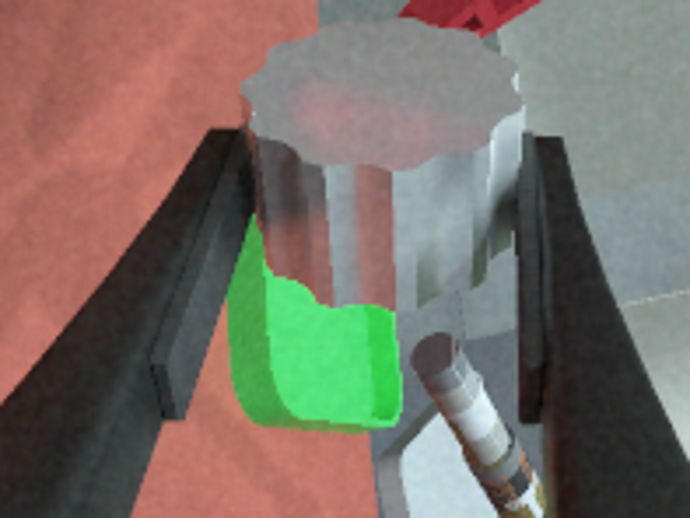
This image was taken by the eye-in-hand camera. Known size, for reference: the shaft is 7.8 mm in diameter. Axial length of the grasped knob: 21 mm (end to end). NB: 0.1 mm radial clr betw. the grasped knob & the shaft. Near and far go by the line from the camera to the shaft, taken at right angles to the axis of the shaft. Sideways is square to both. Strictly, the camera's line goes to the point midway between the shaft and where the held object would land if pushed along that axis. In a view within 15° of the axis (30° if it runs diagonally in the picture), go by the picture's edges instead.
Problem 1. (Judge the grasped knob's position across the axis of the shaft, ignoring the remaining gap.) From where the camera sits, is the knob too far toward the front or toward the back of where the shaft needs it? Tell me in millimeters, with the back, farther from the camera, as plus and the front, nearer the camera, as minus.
-2 mm

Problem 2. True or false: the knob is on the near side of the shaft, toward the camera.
True

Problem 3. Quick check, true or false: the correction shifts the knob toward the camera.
False

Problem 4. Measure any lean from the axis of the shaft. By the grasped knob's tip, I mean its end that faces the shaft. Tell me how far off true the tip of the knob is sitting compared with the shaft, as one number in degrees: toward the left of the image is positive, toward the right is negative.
20°

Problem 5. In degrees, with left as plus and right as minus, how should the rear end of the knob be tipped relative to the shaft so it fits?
+20°

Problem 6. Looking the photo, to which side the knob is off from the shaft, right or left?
Right
